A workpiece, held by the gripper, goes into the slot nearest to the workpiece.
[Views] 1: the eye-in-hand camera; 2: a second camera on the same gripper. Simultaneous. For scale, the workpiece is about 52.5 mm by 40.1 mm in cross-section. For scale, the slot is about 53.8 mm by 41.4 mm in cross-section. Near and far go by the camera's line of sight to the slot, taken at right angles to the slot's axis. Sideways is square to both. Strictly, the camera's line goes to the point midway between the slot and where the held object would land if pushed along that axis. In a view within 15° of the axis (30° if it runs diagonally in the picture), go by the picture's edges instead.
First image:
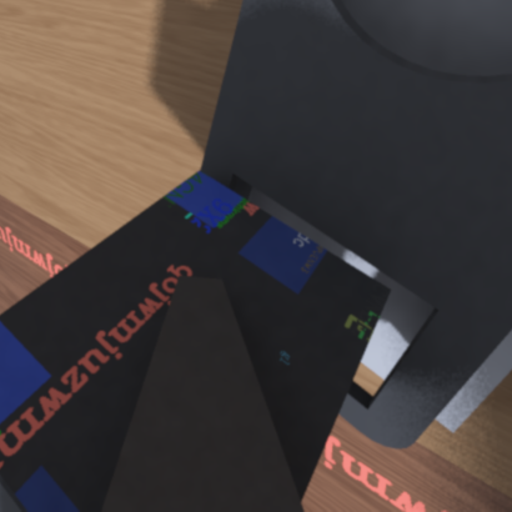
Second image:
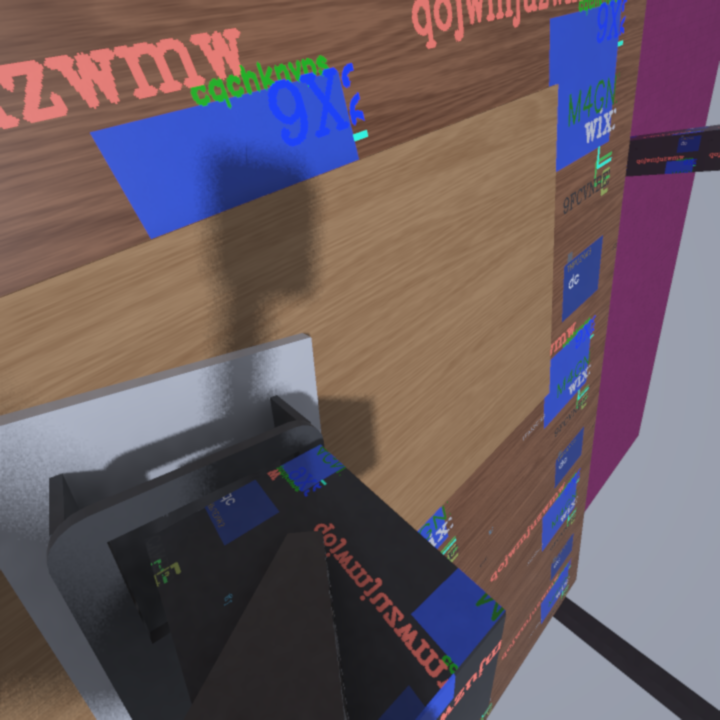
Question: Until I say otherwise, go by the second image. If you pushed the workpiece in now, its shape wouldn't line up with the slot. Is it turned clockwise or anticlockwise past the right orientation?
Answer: It's turned anticlockwise past it.

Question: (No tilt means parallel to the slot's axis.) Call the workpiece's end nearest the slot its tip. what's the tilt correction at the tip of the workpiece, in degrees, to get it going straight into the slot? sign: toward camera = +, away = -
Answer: -2°

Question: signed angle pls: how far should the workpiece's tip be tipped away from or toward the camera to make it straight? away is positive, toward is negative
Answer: +2°

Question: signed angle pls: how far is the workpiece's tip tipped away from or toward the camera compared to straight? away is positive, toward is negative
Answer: -2°

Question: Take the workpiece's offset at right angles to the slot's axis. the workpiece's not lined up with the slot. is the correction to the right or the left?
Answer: to the left
